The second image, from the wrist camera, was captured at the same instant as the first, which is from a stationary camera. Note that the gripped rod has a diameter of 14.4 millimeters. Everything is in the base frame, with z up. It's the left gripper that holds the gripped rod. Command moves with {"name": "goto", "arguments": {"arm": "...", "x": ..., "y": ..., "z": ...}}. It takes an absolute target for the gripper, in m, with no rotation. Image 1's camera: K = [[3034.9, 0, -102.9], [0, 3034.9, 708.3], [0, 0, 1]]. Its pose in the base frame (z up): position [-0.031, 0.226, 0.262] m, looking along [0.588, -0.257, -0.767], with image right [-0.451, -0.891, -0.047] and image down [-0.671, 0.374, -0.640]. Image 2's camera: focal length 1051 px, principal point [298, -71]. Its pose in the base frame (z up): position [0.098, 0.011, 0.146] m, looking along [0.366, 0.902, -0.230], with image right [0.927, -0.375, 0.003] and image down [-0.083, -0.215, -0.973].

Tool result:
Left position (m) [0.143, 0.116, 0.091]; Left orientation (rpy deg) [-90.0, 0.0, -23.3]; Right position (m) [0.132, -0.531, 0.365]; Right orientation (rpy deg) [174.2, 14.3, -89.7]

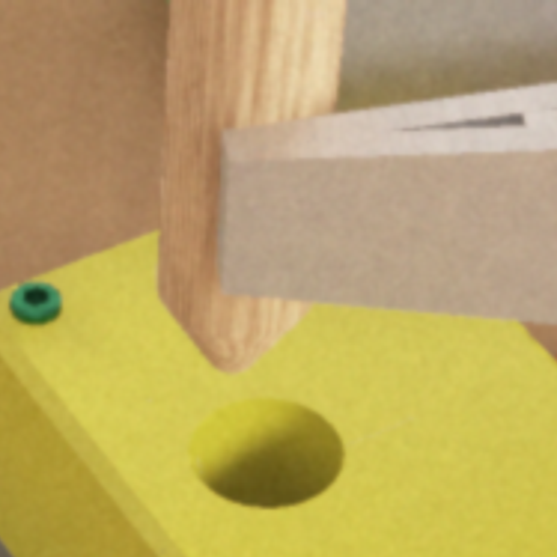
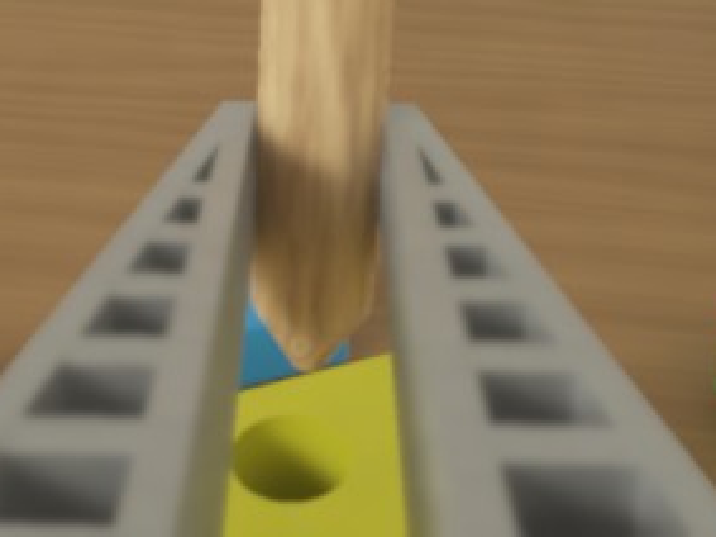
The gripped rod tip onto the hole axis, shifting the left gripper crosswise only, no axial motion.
{"name": "goto", "arguments": {"arm": "left", "x": 0.140, "y": 0.114, "z": 0.091}}
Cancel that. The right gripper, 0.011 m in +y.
{"name": "goto", "arguments": {"arm": "right", "x": 0.132, "y": -0.520, "z": 0.365}}
